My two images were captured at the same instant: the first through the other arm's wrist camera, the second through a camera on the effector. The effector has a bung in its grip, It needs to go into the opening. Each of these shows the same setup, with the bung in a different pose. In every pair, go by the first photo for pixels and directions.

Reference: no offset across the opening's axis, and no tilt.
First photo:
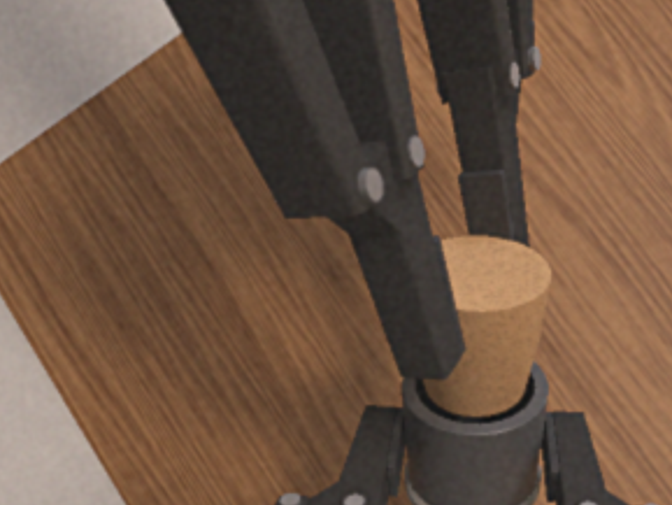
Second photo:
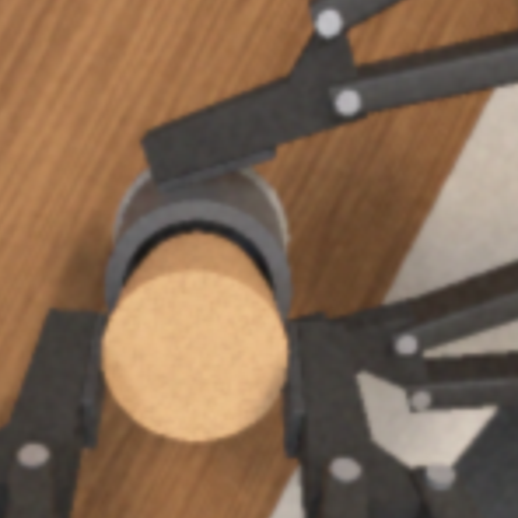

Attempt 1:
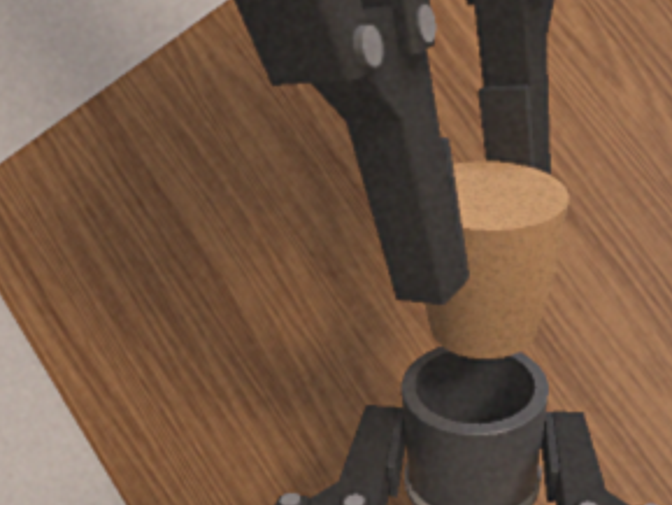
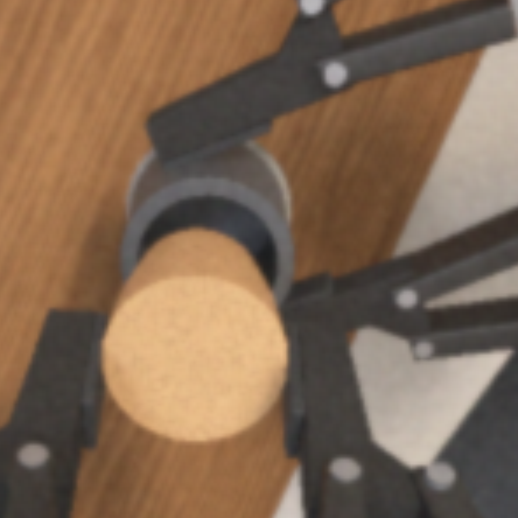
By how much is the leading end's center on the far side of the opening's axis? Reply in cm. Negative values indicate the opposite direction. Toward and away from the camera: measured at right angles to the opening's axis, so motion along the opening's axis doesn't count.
0.13
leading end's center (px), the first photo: (483, 326)
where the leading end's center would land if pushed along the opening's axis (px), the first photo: (482, 380)

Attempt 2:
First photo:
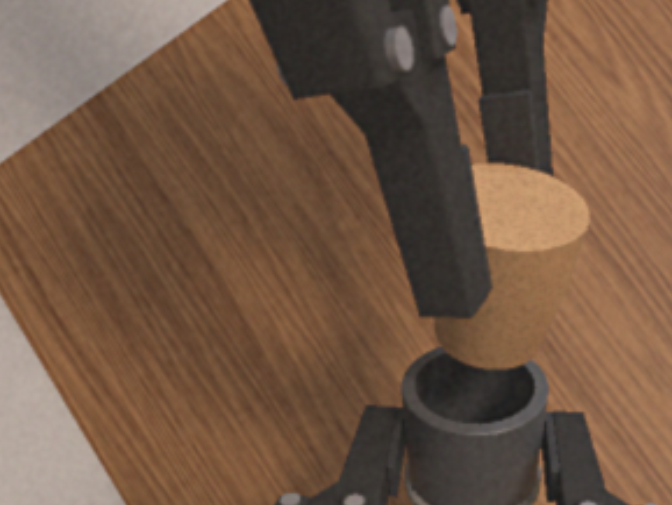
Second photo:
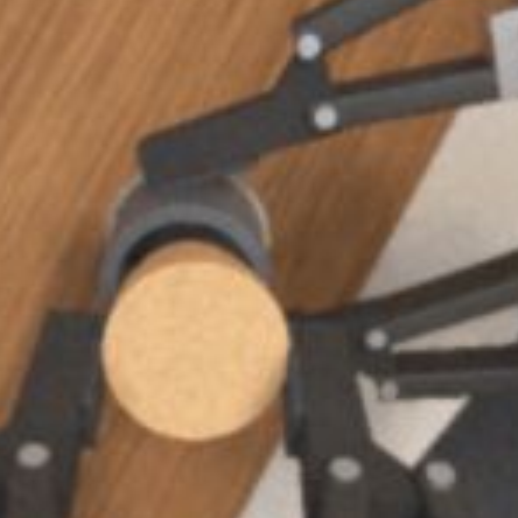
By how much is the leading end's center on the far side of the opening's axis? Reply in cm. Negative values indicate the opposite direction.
-0.19
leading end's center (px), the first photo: (489, 332)
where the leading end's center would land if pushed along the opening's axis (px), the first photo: (486, 388)
